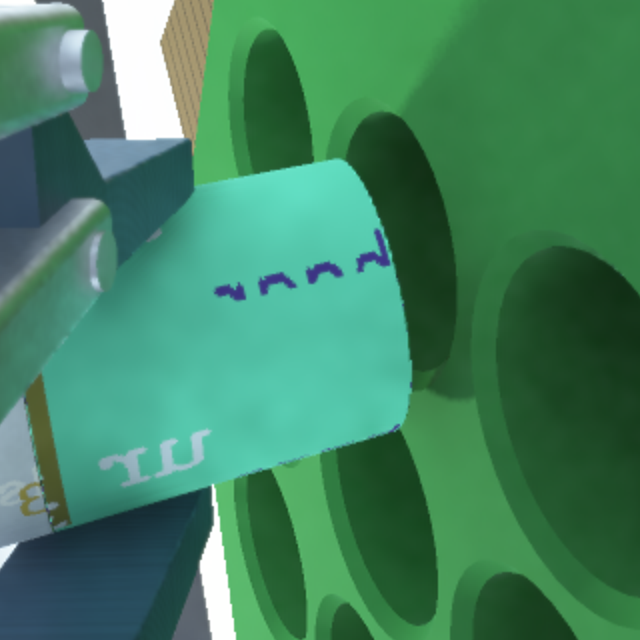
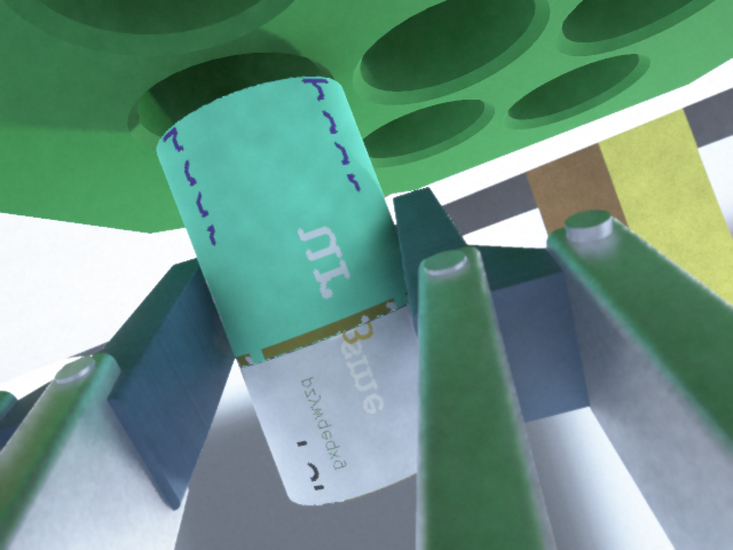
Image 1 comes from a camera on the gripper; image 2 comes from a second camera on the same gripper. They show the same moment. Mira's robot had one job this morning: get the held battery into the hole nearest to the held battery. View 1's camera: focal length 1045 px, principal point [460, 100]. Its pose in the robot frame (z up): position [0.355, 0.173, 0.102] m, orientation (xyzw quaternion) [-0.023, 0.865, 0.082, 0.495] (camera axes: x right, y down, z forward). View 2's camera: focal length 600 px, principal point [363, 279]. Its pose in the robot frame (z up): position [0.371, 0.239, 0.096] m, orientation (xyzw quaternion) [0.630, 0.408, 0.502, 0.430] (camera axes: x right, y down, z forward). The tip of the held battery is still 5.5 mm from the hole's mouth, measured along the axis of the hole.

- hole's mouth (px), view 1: [382, 243]
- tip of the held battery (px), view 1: [363, 292]
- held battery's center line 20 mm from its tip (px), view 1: [196, 332]
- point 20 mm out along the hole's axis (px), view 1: [230, 275]
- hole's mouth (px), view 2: [235, 111]
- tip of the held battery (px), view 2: [251, 122]
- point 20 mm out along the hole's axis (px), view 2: [264, 214]
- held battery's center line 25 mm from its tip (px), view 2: [304, 259]
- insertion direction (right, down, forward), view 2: [-0.28, -0.95, 0.13]
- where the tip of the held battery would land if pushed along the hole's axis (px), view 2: [243, 92]
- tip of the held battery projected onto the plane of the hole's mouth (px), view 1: [403, 282]
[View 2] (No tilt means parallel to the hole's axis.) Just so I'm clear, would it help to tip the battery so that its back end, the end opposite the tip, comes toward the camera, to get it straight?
Yes
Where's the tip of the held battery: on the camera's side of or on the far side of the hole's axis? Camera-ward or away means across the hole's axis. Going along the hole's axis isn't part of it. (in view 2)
camera's side
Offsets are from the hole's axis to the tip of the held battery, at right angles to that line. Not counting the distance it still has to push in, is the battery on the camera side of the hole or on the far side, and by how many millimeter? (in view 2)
On the camera side, 6.3 mm.
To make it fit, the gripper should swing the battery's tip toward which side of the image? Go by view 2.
Right
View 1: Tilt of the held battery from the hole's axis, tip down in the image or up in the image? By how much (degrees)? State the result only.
1° up
